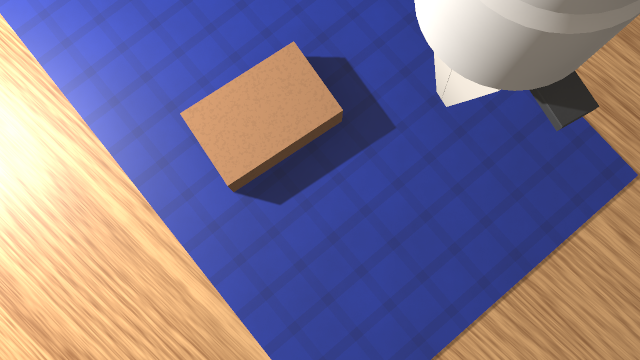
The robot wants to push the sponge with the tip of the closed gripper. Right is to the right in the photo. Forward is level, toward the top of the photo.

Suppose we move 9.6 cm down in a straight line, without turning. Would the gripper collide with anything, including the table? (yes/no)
no
